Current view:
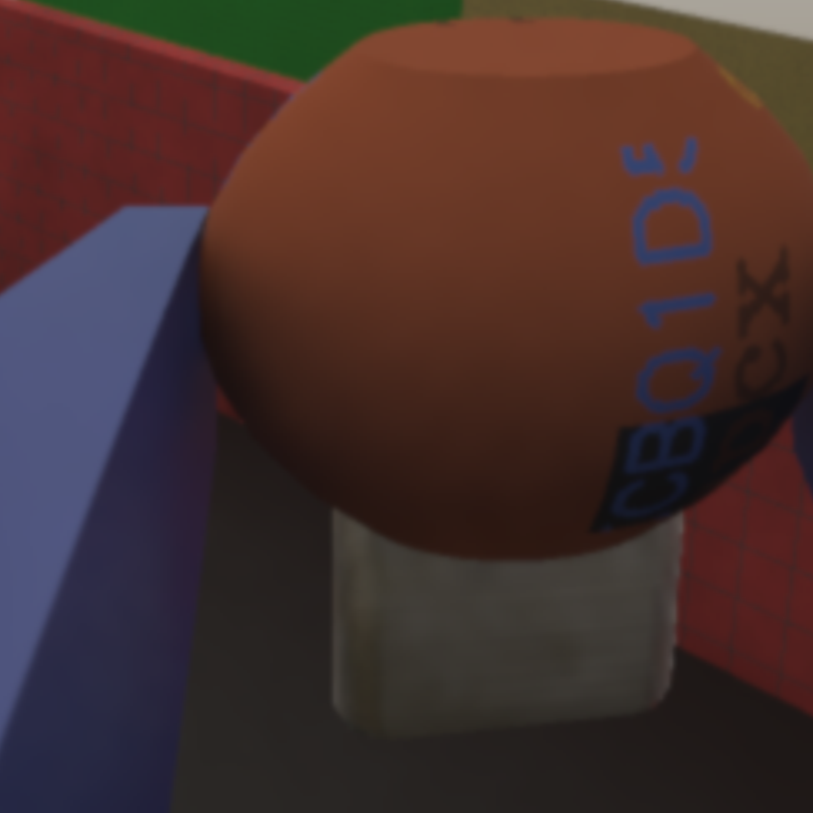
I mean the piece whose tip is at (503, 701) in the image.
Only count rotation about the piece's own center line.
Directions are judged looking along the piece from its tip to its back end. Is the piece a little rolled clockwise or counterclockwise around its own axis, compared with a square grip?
Clockwise

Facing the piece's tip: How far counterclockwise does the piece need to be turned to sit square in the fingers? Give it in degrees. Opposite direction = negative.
10

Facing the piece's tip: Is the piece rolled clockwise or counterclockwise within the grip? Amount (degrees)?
10° clockwise

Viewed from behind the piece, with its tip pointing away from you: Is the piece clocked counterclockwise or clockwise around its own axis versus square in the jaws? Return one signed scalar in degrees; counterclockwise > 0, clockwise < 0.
10
